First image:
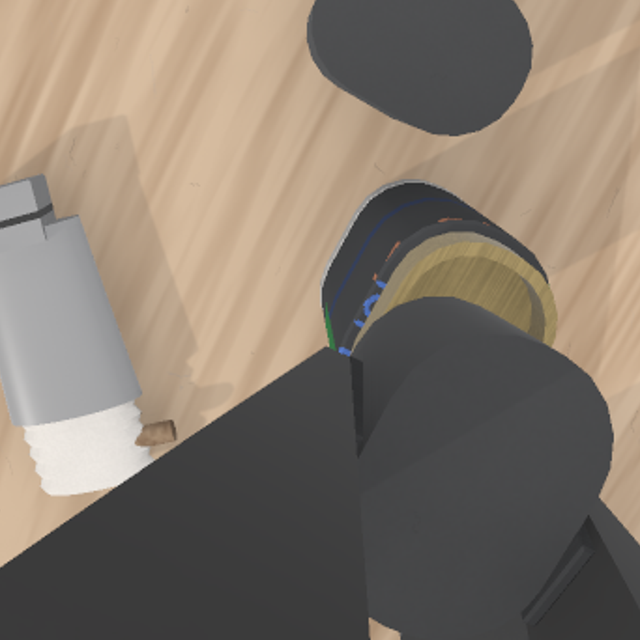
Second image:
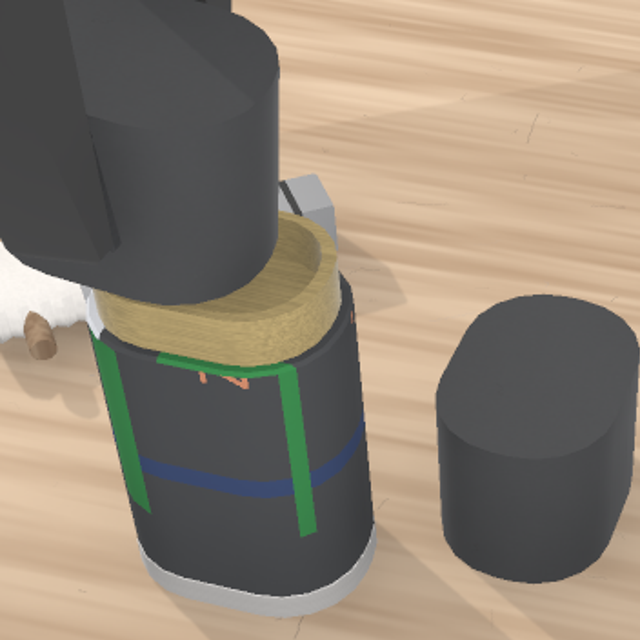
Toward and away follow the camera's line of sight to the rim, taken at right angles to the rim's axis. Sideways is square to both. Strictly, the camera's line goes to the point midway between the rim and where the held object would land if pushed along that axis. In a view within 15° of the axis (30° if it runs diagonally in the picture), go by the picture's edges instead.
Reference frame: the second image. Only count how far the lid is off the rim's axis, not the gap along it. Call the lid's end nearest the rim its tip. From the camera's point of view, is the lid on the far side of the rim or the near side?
The far side

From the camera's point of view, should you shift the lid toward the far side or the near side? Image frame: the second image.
The near side

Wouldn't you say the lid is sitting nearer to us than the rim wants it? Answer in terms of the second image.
No

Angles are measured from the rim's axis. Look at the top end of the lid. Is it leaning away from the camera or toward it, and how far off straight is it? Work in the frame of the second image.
Toward the camera, 3 degrees

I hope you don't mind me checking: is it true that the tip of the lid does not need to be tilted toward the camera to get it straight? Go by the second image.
No

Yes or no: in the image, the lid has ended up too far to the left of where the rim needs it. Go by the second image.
Yes

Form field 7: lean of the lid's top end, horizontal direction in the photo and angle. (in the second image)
Right, 6°
